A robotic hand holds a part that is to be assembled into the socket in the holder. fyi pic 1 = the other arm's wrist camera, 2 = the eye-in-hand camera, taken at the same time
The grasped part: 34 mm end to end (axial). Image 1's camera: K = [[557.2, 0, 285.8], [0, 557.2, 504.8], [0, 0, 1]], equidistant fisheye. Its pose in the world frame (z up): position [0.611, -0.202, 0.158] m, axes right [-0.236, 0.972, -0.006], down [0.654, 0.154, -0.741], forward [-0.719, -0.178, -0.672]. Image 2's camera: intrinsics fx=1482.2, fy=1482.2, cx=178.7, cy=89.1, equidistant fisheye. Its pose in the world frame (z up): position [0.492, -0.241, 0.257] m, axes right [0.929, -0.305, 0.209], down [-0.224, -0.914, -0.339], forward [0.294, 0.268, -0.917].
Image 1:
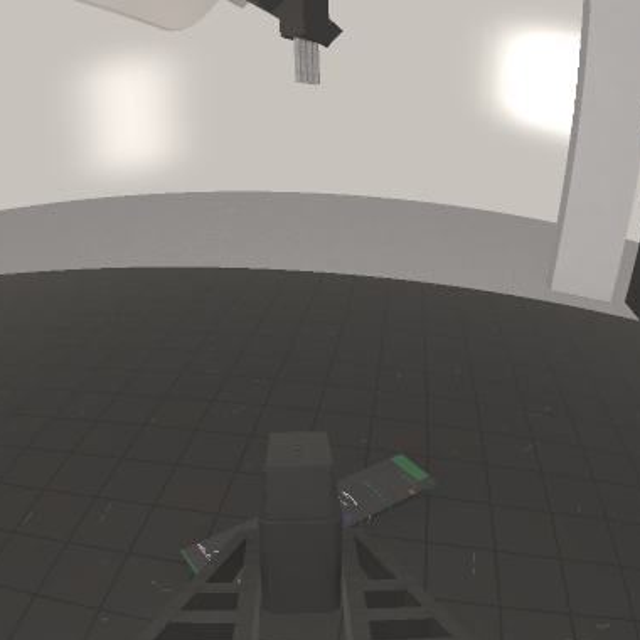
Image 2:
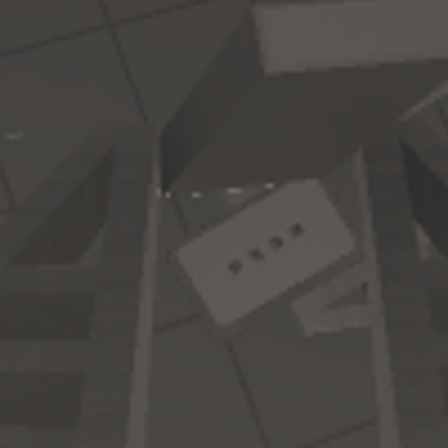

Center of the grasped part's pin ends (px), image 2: (215, 186)
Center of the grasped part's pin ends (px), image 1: (308, 83)
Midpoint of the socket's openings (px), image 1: (298, 447)
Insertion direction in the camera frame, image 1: [0.03, 0.92, 0.40]
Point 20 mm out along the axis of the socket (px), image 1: (296, 318)
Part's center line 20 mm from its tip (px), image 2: (293, 106)
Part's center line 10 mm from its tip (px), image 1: (305, 22)
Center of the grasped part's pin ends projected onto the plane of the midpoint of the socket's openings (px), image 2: (231, 239)

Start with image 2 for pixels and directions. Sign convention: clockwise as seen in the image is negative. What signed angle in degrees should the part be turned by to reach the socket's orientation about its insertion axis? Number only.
22

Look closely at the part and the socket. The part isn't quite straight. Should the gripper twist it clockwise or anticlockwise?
anticlockwise
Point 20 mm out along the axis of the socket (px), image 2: (266, 236)
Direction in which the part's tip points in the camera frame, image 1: [0.04, 0.76, 0.64]

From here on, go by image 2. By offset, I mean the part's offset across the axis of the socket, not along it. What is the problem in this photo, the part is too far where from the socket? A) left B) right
A

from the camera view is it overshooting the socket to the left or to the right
to the left

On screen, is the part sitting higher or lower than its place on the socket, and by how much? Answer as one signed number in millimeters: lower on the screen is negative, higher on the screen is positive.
+1 mm

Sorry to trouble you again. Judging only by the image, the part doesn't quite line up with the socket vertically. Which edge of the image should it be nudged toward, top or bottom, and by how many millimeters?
Bottom, 1 mm

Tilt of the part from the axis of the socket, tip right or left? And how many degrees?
15° left
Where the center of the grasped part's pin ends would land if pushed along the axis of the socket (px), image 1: (315, 442)

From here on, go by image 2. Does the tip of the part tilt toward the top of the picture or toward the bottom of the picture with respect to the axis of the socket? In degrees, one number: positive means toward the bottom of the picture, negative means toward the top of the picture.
8

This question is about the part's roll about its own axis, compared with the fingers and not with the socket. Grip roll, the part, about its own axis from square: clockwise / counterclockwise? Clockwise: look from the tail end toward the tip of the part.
Counterclockwise
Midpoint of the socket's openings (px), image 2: (265, 249)
